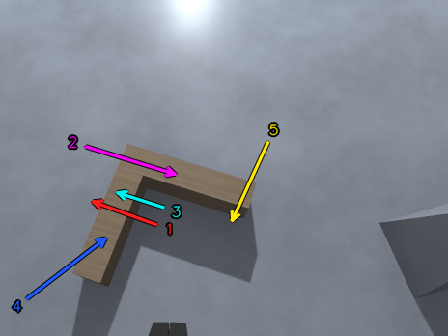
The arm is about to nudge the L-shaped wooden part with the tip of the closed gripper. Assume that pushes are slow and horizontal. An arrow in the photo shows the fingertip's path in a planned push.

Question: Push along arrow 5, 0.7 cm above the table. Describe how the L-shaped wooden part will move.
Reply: It slides, and turns clockwise by about 30° (seen from above).

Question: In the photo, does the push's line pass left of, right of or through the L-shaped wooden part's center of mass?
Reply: Right of it
